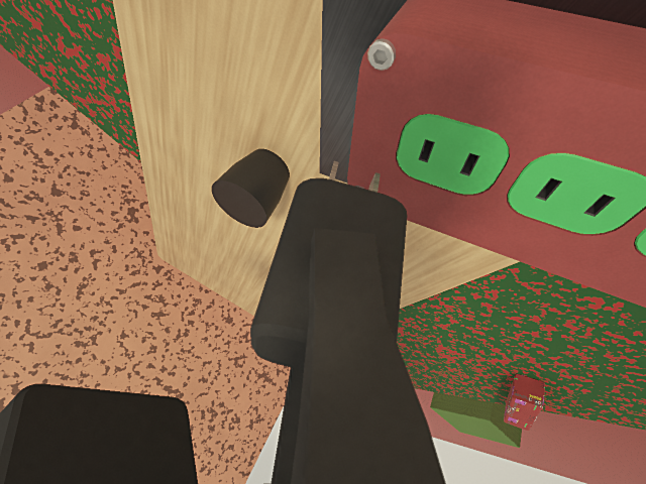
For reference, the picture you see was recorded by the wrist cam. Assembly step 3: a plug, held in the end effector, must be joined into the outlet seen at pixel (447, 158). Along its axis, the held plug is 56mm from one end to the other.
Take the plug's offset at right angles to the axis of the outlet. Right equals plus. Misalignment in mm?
-22 mm
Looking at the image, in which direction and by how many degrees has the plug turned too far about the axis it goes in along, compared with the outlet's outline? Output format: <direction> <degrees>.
clockwise 9
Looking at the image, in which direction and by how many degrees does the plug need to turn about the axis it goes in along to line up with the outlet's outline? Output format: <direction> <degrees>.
counterclockwise 9
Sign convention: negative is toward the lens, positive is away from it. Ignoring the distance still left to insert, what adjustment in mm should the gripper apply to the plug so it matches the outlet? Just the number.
-10
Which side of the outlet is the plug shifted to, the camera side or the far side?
The far side, 10 mm.
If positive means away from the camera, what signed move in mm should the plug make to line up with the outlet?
-10 mm
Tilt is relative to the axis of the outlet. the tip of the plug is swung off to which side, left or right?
left
